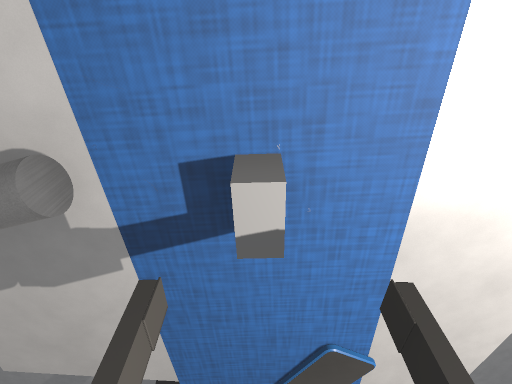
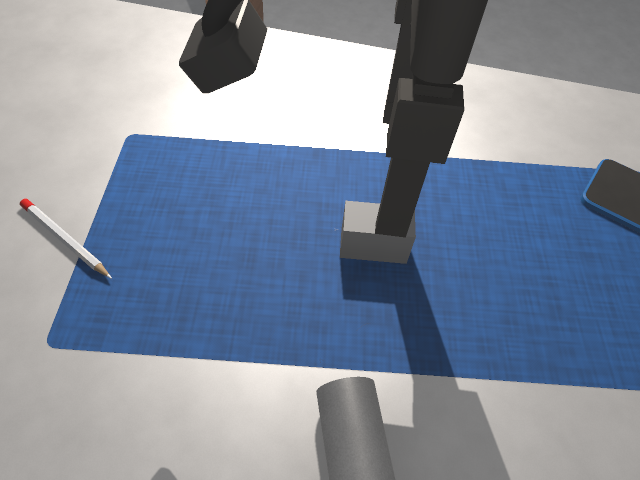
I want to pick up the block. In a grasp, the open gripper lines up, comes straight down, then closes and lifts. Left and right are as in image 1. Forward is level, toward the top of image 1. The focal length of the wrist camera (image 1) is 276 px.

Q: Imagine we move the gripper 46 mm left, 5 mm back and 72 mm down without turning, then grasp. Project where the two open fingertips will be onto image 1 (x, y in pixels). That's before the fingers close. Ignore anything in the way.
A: [129, 211] and [275, 212]

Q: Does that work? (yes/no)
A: no
